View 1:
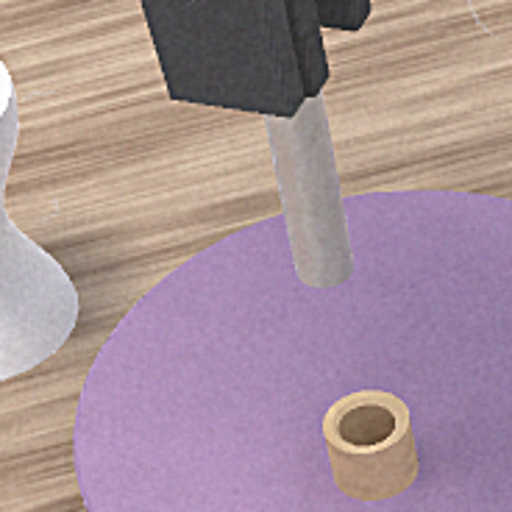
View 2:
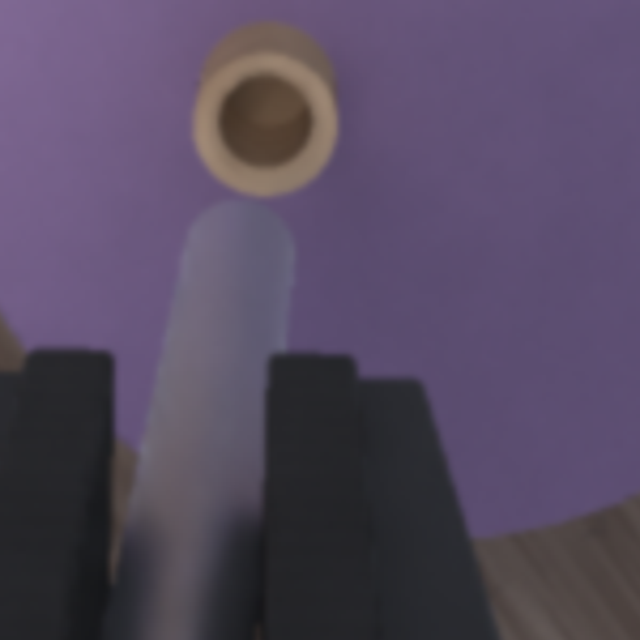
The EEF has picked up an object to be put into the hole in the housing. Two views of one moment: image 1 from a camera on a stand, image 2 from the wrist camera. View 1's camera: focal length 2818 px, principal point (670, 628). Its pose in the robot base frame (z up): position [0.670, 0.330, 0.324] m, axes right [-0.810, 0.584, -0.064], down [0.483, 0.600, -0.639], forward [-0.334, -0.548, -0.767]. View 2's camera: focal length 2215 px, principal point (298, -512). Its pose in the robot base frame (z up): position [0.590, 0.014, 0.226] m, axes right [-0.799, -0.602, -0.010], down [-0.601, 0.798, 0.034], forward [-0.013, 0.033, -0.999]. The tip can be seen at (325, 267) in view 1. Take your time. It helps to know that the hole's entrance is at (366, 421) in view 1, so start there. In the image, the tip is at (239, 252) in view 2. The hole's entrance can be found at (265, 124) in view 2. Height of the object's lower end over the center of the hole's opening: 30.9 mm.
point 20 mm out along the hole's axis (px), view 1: (344, 320)
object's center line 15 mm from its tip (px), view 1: (308, 184)
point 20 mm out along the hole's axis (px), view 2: (258, 207)
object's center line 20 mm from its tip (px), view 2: (219, 380)
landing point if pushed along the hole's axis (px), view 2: (252, 117)
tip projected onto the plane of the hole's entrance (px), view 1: (359, 426)

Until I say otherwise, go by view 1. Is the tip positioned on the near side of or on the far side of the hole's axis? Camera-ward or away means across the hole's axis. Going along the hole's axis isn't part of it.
near side

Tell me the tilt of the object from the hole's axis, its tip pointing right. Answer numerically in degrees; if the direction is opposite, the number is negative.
-1

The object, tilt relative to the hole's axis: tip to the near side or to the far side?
far side

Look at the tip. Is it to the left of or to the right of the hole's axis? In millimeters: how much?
1.1 mm left

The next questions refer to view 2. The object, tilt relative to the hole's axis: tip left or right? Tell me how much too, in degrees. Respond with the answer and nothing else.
1° right
